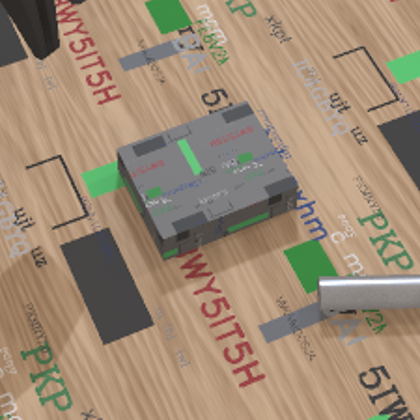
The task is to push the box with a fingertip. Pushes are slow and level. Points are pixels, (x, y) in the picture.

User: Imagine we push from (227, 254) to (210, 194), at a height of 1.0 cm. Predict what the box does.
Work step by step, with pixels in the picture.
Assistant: In the picture, it goes mostly up.
The center of mass is at (206, 178).
The push's line passes through the center of mass.
Pushing up, through the center of mass, slides it with almost no turn.
Answer: It slides along with almost no turn.
